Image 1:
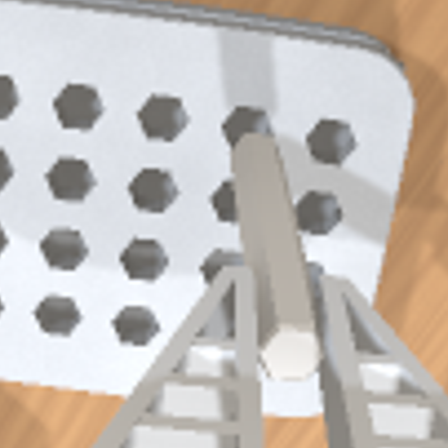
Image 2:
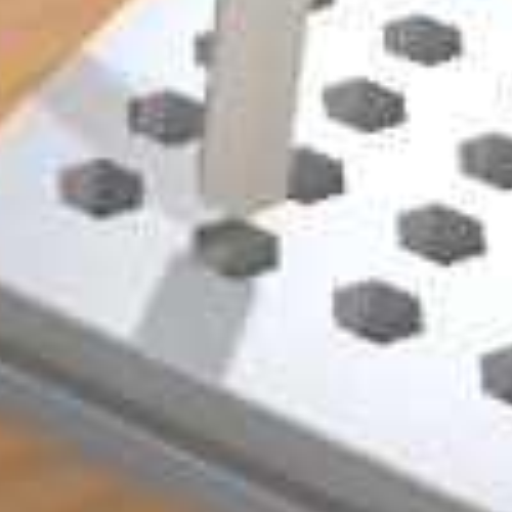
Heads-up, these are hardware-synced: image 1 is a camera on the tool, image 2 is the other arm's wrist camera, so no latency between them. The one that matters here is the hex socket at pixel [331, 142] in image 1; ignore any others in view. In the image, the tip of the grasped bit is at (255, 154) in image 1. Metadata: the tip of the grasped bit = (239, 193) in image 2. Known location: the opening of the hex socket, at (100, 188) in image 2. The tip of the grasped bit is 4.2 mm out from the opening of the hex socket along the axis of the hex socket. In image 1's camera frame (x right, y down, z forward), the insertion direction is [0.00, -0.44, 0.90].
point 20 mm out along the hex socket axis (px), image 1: (341, 178)
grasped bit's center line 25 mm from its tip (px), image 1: (266, 211)
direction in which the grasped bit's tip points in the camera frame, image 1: [-0.05, -0.49, 0.87]
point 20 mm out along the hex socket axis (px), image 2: (119, 32)
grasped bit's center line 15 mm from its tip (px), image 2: (254, 67)
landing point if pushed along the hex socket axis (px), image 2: (234, 225)
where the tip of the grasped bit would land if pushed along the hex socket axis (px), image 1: (254, 147)

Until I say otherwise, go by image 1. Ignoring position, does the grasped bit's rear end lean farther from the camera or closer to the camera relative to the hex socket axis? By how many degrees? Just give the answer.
4° farther

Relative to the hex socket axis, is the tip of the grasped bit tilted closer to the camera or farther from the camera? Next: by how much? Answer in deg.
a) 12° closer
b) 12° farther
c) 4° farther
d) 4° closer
d

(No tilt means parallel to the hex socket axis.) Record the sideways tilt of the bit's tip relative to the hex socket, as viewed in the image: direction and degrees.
Left, 2°

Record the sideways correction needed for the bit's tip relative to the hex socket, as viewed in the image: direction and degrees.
Right, 2°
